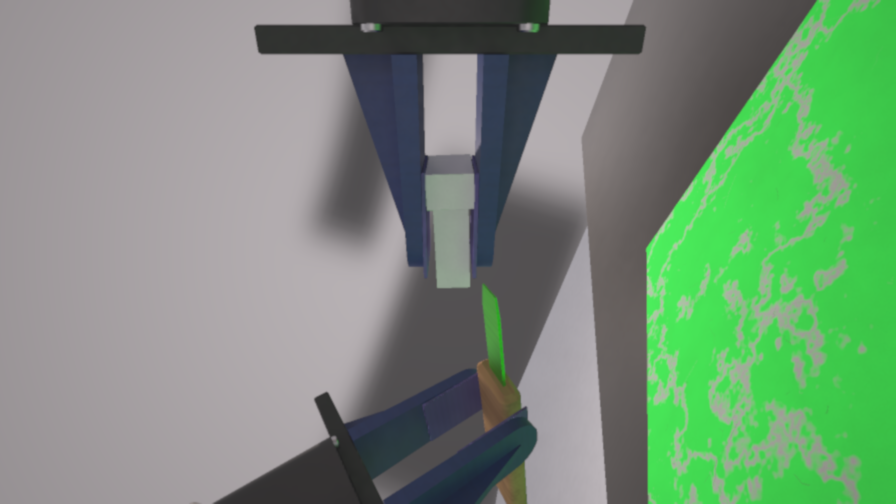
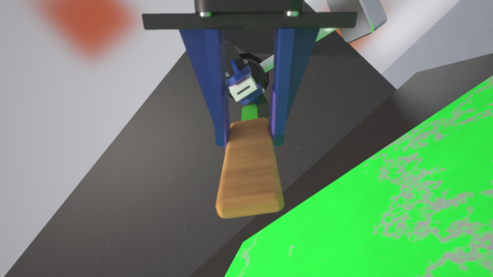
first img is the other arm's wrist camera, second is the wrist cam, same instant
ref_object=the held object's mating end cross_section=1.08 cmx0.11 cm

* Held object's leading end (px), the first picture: (489, 290)
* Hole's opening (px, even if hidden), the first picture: (453, 272)
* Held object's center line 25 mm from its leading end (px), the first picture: (494, 347)
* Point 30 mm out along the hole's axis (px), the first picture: (456, 349)
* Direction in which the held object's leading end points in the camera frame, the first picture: [-0.12, -0.86, -0.50]
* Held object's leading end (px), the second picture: (249, 105)
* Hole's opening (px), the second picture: (243, 90)
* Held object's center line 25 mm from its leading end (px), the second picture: (249, 117)
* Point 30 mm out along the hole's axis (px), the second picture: (243, 95)
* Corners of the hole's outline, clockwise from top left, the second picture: (236, 93), (249, 85), (250, 87), (237, 95)
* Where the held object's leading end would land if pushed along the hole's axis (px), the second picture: (249, 103)
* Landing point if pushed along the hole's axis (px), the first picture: (489, 268)

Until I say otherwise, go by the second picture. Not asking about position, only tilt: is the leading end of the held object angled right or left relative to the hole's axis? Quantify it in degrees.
Right, 1.8°

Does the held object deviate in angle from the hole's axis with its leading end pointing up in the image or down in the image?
Up

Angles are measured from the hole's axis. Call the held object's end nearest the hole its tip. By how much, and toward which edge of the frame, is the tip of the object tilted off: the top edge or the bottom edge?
7.2° toward the top edge

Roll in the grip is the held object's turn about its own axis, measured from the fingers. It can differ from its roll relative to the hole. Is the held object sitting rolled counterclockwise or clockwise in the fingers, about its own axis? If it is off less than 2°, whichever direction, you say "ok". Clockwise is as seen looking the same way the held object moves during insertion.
Counterclockwise

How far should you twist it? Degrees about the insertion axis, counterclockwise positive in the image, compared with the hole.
+22.0

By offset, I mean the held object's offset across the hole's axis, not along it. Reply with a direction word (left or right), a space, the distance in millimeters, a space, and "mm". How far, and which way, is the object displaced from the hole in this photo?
right 4.5 mm

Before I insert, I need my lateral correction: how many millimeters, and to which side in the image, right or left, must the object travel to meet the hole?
4.5 mm, left

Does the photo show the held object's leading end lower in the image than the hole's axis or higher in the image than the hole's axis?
Lower

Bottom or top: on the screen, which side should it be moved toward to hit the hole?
top

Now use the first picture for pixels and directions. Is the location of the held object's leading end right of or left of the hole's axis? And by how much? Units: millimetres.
Right, 11.2 mm

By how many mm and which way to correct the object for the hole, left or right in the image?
11.2 mm left
